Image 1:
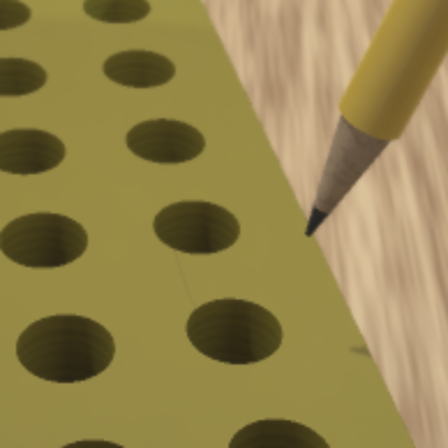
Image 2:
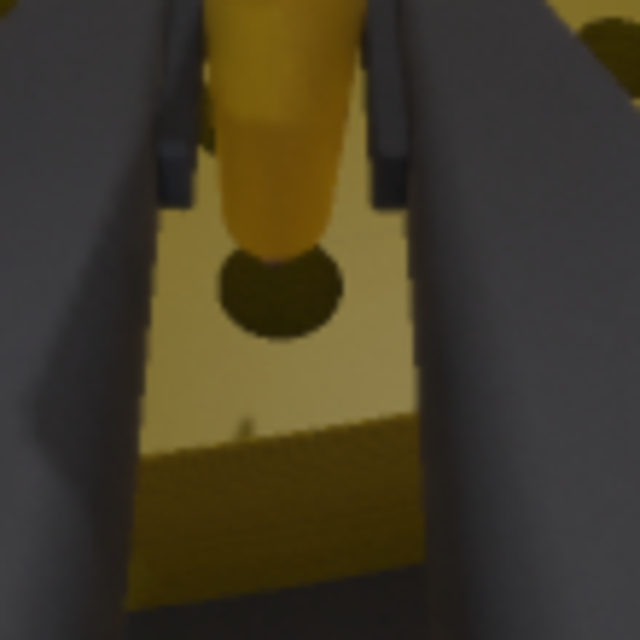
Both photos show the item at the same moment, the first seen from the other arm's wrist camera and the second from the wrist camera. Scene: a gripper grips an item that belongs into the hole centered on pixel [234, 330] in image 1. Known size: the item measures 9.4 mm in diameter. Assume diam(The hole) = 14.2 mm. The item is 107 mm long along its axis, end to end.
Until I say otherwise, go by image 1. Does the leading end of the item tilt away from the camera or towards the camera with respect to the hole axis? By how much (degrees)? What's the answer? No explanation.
towards, 3 degrees

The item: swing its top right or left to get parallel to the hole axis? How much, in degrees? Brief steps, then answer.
Leading end at (308,234)
30 mm back along its center line: (402,59)
If it were straight, that would be at (332,47)
The difference has a component of 71.7 px right
At about 7.82 px/mm, that's 71.7 / 7.82 = 9.2 mm
Its top leans asin(9.2 / 30) = 18° that way, so its leading end points left
Answer: left, 18 degrees
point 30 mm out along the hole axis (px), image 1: (251,161)
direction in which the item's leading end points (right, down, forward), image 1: [-0.36, 0.81, 0.46]
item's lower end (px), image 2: (273,264)
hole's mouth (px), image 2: (279,285)
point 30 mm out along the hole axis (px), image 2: (282,123)
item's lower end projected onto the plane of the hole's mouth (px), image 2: (272,353)
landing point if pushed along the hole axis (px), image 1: (294,335)
